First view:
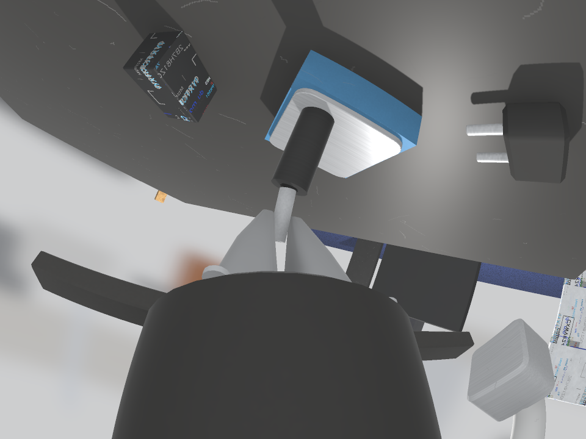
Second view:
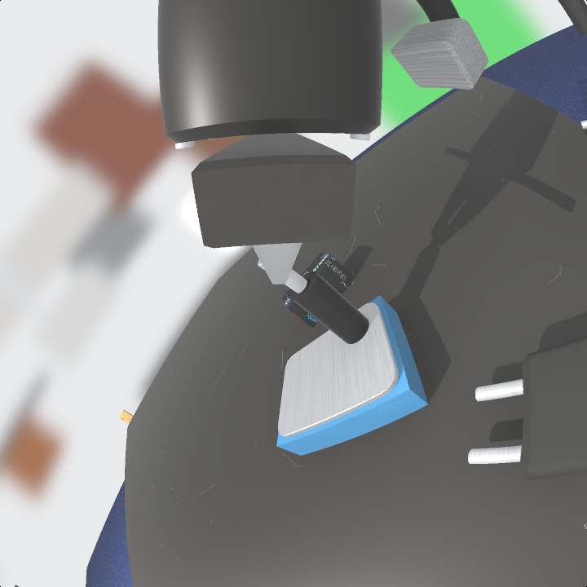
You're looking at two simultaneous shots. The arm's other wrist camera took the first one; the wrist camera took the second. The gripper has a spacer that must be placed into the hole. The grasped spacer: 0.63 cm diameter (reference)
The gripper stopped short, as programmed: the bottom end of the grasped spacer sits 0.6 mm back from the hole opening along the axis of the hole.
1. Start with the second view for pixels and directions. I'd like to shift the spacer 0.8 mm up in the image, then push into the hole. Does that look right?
No. Swing the spacer's back end 4 degrees up in the image and 8 degrees farther from the camera, pivoting on its tip. Then make that move, and push it straight in.
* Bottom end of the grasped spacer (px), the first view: (288, 189)
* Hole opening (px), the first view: (289, 187)
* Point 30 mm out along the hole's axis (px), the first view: (259, 263)
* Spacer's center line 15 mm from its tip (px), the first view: (279, 228)
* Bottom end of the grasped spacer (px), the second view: (301, 286)
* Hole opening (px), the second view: (304, 285)
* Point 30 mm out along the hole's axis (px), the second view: (245, 236)
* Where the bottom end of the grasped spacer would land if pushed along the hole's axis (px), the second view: (302, 287)
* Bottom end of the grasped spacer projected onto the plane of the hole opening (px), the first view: (288, 188)
